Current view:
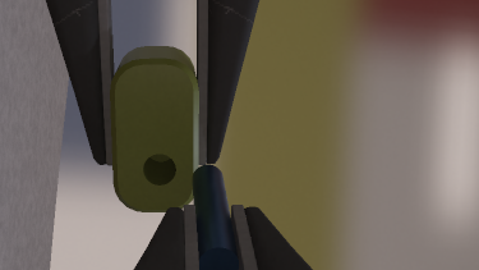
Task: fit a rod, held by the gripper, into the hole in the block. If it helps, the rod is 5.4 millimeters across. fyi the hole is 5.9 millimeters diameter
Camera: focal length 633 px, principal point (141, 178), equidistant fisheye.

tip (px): (207, 179)
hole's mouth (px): (159, 169)
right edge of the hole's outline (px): (176, 168)
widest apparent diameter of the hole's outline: 33 px
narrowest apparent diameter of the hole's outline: 31 px
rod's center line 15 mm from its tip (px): (212, 216)
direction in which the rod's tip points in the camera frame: [0.05, -0.37, 0.93]
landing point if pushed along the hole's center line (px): (206, 172)
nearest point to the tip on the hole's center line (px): (159, 176)
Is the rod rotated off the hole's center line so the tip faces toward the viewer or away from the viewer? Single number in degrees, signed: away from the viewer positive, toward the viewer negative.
-2.6
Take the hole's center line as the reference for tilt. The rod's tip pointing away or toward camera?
toward
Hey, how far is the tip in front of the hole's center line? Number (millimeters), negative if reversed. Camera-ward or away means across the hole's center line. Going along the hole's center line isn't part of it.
-1.0
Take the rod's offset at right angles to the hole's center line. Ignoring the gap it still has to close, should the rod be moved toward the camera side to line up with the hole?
Yes
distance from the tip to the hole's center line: 8.4 mm
